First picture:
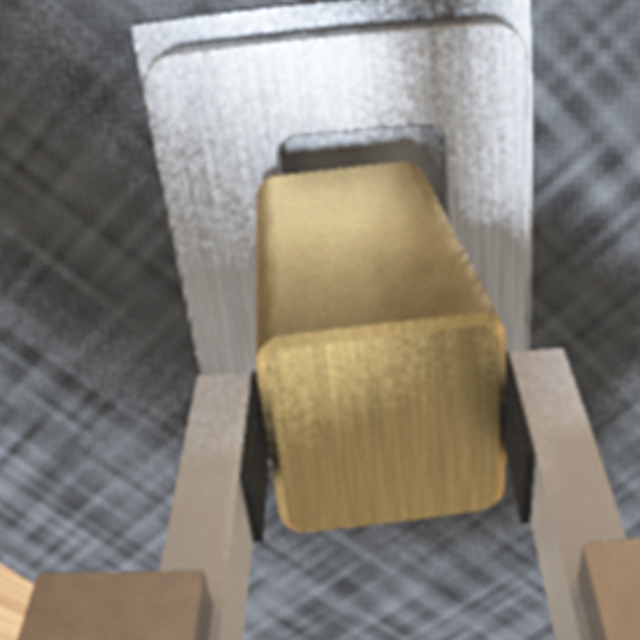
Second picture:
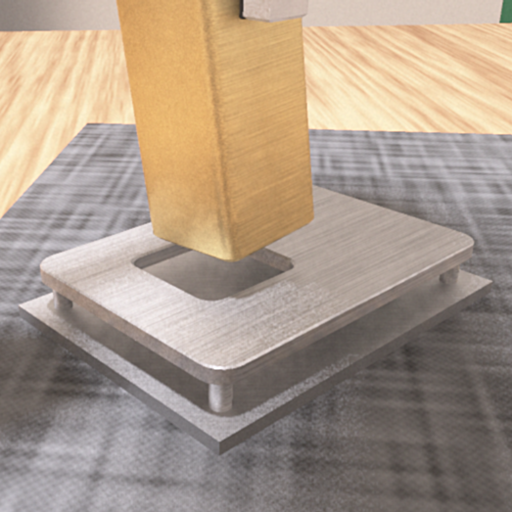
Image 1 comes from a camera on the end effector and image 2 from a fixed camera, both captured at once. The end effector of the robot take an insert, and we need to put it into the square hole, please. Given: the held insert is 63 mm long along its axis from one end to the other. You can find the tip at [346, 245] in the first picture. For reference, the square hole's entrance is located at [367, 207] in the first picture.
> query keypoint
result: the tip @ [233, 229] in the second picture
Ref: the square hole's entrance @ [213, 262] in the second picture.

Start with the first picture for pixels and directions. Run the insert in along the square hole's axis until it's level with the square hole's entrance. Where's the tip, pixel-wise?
[345, 221]

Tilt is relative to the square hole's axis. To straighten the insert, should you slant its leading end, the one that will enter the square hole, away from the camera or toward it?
toward

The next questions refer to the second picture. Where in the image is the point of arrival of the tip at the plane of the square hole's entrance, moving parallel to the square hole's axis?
[232, 264]

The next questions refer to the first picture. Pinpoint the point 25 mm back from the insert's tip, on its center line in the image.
[359, 303]

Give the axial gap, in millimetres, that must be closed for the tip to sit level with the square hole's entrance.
10.0 mm

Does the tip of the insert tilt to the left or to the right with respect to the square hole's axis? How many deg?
4 deg left

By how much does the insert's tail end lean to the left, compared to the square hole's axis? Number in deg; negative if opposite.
-4

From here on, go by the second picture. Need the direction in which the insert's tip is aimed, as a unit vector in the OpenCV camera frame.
[0.13, 0.90, 0.43]

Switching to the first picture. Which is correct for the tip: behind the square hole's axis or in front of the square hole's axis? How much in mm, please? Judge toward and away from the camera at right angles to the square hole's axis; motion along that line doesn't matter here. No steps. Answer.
2.8 mm behind

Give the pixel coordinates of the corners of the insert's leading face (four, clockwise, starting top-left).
[260, 182], [416, 164], [425, 304], [279, 321]

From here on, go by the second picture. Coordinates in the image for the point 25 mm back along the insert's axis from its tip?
[222, 133]

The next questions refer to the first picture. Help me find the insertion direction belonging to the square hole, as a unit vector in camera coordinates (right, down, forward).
[0.05, -0.54, 0.84]

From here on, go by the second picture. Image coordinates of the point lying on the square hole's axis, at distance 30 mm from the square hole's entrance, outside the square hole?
[214, 151]
